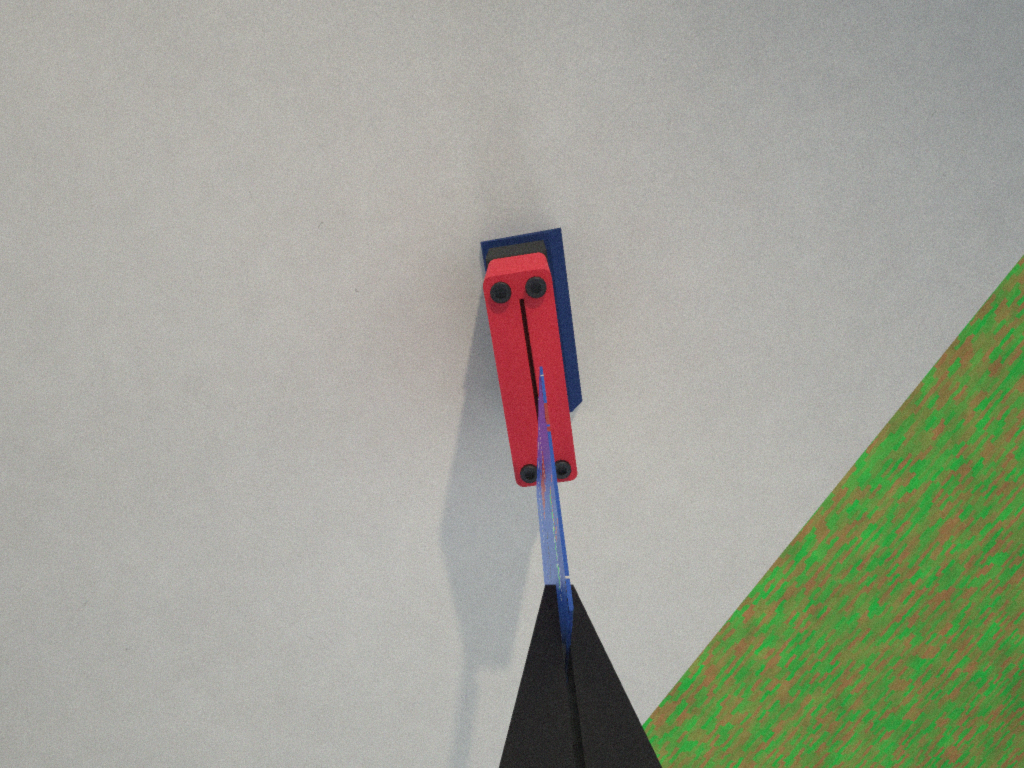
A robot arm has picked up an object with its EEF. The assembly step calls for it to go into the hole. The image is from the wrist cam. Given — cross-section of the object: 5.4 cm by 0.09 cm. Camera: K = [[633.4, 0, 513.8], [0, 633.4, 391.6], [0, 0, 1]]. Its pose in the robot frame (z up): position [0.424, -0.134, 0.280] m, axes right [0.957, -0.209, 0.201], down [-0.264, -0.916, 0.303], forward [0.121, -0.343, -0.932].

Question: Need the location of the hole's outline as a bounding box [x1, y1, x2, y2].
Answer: [519, 301, 545, 448]
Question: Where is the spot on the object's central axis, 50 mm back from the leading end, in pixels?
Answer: [551, 554]
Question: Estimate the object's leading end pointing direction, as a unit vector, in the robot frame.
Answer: [0.22, 0.27, -0.94]
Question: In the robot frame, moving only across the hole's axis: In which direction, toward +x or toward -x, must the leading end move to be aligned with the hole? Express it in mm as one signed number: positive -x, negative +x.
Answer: -1
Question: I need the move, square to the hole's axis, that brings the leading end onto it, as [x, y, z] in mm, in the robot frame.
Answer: [1.4, 15.4, 0.1]
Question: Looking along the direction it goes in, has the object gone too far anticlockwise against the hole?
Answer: No
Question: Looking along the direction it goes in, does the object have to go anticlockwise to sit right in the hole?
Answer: Yes
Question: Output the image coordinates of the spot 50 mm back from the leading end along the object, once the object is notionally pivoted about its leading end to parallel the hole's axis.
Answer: [545, 513]
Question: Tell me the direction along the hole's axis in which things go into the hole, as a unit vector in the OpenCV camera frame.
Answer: [0.01, -0.34, 0.94]
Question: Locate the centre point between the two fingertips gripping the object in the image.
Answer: [558, 600]
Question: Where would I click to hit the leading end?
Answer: [539, 434]
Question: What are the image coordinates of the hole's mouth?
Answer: [533, 377]
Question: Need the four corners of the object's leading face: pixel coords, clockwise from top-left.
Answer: [539, 370], [542, 369], [538, 490], [536, 490]
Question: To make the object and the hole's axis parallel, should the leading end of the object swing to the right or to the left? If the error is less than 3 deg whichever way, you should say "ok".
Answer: ok
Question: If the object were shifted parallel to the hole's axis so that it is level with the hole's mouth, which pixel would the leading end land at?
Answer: [537, 419]
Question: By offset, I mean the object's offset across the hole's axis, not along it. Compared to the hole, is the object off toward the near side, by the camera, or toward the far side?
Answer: Toward the far side, 15 mm.
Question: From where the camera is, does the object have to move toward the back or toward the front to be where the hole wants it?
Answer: front
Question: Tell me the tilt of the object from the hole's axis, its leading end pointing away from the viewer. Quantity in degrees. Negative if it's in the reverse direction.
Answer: -16
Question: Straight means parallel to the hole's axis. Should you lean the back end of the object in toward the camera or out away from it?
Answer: toward
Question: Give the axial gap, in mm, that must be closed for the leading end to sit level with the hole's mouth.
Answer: 13 mm
